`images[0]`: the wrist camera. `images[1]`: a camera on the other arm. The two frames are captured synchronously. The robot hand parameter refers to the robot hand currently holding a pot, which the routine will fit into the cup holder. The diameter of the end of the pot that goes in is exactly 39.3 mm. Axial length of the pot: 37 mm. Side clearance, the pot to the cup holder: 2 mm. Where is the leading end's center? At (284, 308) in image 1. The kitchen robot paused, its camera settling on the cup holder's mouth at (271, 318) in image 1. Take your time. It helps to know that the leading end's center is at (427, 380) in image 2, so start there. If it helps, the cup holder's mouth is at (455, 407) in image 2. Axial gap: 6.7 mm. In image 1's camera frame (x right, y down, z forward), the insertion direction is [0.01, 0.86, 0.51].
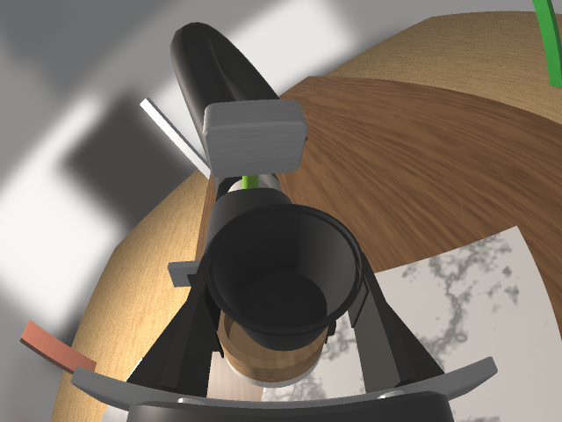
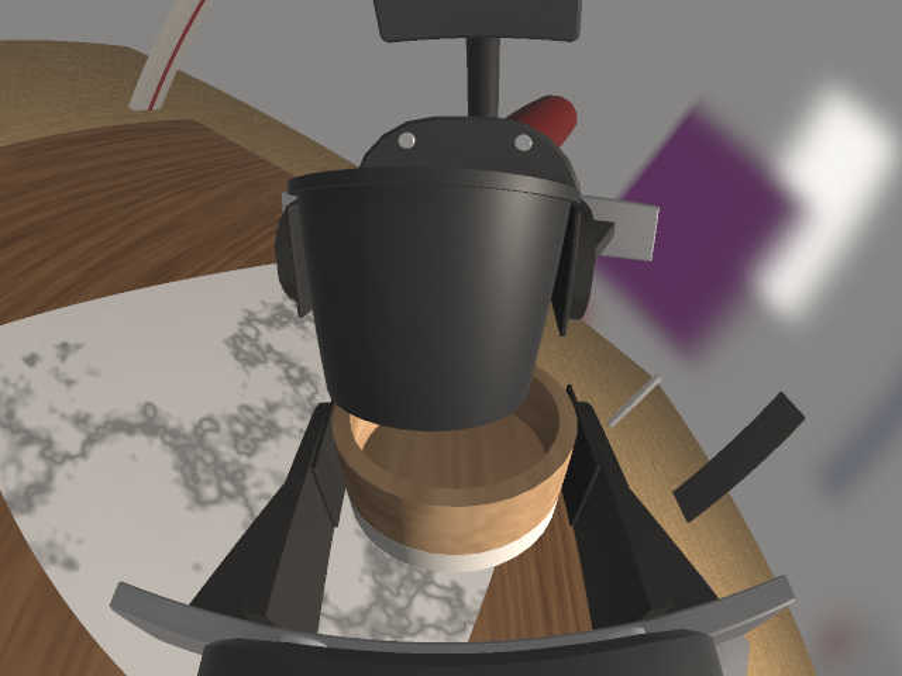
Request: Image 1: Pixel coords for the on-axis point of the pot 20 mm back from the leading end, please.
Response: (284, 284)

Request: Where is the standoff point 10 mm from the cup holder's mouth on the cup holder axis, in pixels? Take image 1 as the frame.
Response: (271, 304)

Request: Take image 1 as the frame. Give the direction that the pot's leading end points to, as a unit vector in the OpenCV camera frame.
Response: [0.02, 0.73, 0.68]

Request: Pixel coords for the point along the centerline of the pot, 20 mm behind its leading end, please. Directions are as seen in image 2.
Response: (430, 279)

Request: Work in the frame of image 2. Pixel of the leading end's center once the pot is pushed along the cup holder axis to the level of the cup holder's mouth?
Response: (428, 406)

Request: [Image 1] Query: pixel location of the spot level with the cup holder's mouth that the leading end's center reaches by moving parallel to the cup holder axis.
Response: (284, 317)

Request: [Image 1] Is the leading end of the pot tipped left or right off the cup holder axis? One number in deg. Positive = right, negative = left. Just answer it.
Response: 1

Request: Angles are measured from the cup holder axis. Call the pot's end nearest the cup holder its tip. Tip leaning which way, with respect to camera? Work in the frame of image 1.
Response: Away from the camera.

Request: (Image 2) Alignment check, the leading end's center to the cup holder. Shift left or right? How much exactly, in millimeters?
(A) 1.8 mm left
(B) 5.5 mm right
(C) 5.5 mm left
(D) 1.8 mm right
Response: B

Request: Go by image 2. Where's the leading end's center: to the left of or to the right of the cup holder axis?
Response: left
